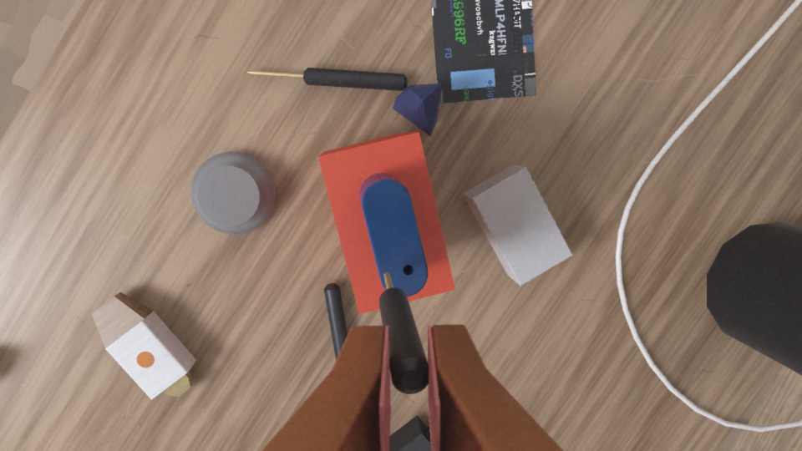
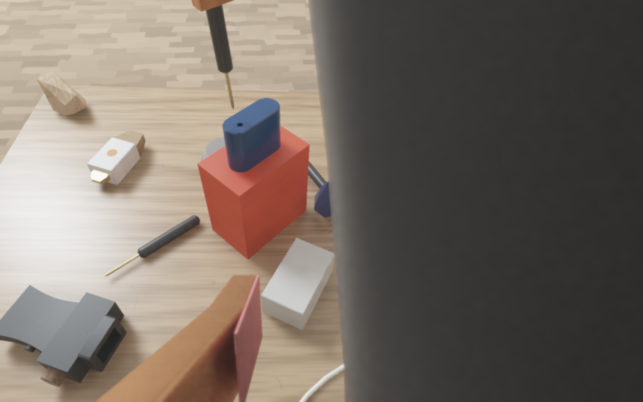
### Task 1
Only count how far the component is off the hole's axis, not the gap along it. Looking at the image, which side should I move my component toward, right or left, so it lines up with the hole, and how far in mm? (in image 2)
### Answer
Right, 3 mm

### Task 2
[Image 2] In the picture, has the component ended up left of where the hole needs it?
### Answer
Yes

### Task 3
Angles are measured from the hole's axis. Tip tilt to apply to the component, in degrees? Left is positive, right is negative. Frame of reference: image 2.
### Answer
+3°

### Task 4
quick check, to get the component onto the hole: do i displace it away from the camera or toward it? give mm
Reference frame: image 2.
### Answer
toward the camera, 8 mm
